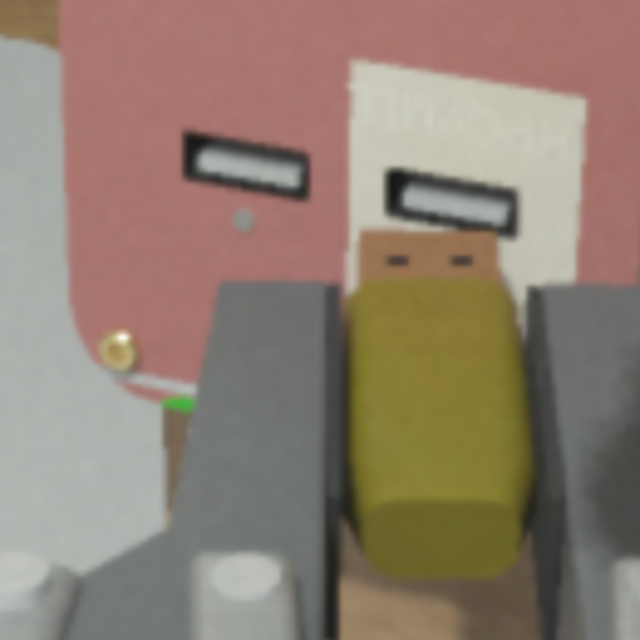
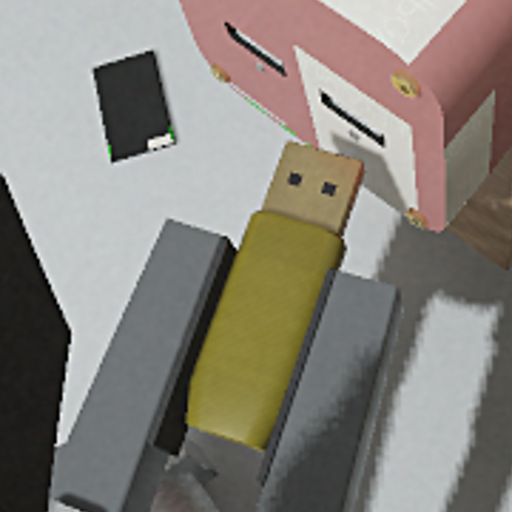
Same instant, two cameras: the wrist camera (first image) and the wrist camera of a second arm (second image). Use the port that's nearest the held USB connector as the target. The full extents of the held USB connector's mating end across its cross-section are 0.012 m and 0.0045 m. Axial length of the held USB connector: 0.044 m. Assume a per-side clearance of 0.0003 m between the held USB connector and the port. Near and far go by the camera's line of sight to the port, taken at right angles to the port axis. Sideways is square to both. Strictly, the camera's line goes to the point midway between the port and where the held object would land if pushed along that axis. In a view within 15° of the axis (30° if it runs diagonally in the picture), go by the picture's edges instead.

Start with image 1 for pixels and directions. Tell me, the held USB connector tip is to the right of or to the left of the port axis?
right
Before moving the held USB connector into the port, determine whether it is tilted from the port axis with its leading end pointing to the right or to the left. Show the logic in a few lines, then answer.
Leading end at x=427, y=252
30 mm back along its center line: x=436, y=436
If it were straight, that would be at x=296, y=410
The difference has a component of 123.4 px to the right
At about 12.94 px/mm, that's 123.4 / 12.94 = 9.5 mm
Its rear end leans asin(9.5 / 30) = 18° that way, so its leading end points to the left
Answer: left
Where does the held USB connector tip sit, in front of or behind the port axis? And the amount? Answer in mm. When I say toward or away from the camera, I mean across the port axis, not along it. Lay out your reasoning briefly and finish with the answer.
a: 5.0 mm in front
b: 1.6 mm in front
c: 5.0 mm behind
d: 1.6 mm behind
Image 1: leading end at x=427, y=252, port at x=451, y=203
Image 2: leading end at x=326, y=155, port at x=352, y=118
Let g be the gap along the axis, d the offset away from image 1's camera, and s the offset to the right in image 1
s ≈ 1.1 mm
In image 1 it looks 4.6 mm out along the axis: 0.51 g + 0.86 d = 4.6
In image 2 it looks 6.6 mm out along the axis: 0.96 g + 0.29 d + 0.06 s = 6.6
Solving: g = 6.3 mm, d = 1.6 mm
Answer: d
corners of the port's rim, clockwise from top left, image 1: x=385, y=165, x=520, y=189, x=518, y=241, x=384, y=217
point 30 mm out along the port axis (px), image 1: x=326, y=353
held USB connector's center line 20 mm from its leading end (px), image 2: x=282, y=279
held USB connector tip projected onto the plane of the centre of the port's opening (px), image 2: x=353, y=124
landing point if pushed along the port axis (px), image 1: x=451, y=222
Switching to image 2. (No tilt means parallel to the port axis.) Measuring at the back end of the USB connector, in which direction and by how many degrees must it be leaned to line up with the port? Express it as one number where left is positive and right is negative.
+20°
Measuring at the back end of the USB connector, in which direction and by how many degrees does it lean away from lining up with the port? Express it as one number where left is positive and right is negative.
-20°
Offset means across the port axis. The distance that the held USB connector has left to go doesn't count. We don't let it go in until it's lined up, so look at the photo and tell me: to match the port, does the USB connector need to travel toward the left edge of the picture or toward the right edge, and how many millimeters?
Toward the left edge, 0.7 mm
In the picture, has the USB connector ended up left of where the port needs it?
No
